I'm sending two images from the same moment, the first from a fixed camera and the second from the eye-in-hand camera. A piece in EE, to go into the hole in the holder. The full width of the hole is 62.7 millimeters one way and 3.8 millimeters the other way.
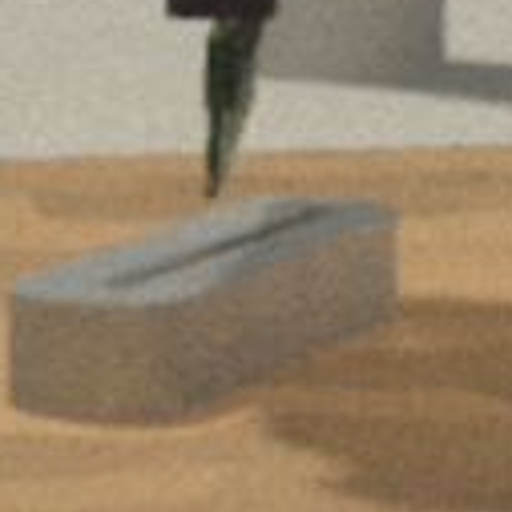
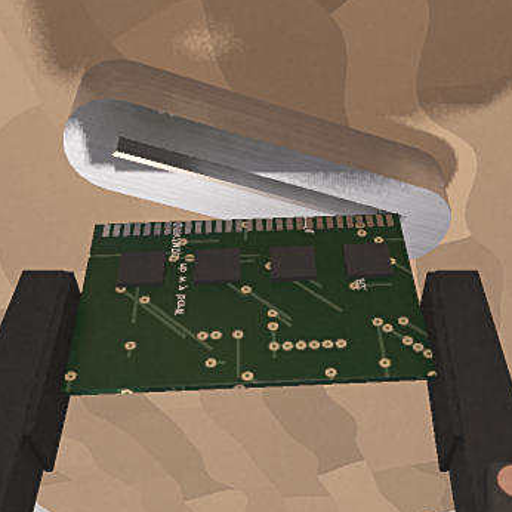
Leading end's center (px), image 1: (230, 147)
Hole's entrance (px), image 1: (218, 246)
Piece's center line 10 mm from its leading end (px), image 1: (235, 68)
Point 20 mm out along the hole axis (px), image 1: (221, 86)
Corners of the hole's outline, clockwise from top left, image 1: (95, 284), (303, 208), (330, 210), (124, 287)
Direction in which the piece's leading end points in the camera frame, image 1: [-0.06, 0.93, 0.36]
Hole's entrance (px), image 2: (265, 186)
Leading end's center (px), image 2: (248, 221)
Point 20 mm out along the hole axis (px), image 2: (263, 253)
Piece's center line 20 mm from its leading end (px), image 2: (249, 292)
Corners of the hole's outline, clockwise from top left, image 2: (118, 138), (402, 217), (394, 229), (115, 153)
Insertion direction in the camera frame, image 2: [-0.01, -0.77, 0.64]
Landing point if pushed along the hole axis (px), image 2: (250, 183)
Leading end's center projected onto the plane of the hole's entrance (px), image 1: (229, 241)
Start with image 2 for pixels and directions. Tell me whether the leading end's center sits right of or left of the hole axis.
Left
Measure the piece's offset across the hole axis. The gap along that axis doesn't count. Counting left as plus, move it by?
-3 mm
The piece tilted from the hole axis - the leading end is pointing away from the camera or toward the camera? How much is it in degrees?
Away, 2°
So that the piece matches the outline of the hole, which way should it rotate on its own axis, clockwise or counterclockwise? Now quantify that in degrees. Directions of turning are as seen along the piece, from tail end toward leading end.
Clockwise, 20°
